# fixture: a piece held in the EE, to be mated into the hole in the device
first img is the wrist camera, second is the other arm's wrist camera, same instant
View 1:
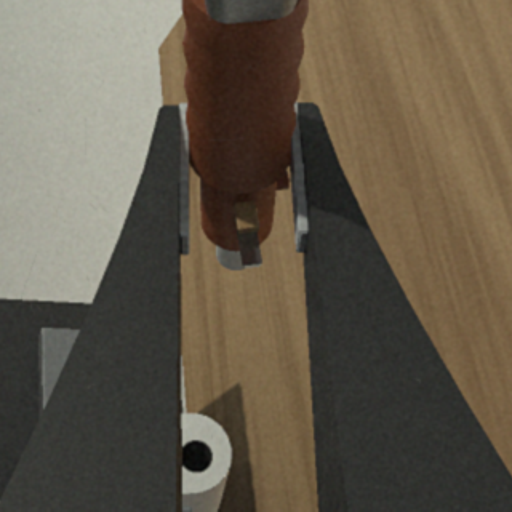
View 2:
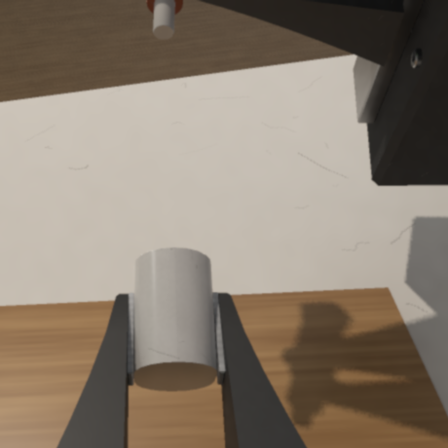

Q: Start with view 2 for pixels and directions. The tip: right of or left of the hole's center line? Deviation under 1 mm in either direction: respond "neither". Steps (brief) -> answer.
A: Tip at (163, 32), hole at (176, 277)
Gap along the axis ≈ 68.6 mm
Pushed straight in, it lands at (169, 277)
Its miss has a component of 6.9 px left
Scale that way ≈ 4.86 px/mm
Offset = 6.9 / 4.86 = 1.4 mm
Answer: left
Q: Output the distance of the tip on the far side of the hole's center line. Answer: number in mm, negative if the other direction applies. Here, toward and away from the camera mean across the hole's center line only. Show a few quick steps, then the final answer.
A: View 2: tip at (163, 32), hole at (176, 277)
View 1: tip at (235, 253), hole at (196, 456)
Let g be the gap along the axis, d the offset away from view 2's camera, and s the offset to the right in view 2
s ≈ -1.4 mm
In view 2 it looks 62.2 mm out along the axis: 0.91 g - 0.42 d = 62.2
In view 1 it looks -0.1 mm across the axis (right is positive): 0.96 d + 0.26 s = -0.1
Solving: g = 68.5 mm, d = 0.3 mm
Answer: +0.3
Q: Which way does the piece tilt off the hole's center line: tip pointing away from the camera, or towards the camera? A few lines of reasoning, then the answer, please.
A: Tip at (163, 32)
10 mm back along its center line: (164, 1)
If it were straight, that would be at (162, 4)
The difference has a component of 2.9 px towards the camera
At about 3.16 px/mm, that's 2.9 / 3.16 = 0.9 mm
Its rear end leans asin(0.9 / 10) = 5° that way, so its tip points away from the camera
Answer: away
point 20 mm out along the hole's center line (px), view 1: (205, 411)
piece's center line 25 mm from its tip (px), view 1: (239, 151)
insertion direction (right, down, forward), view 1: [-0.08, 0.66, 0.75]
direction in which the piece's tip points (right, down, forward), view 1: [0.00, 0.61, 0.79]
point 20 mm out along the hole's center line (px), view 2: (173, 194)
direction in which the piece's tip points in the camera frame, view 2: [-0.04, 0.94, -0.34]
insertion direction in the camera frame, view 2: [0.01, 0.90, -0.43]
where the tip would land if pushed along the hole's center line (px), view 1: (197, 448)
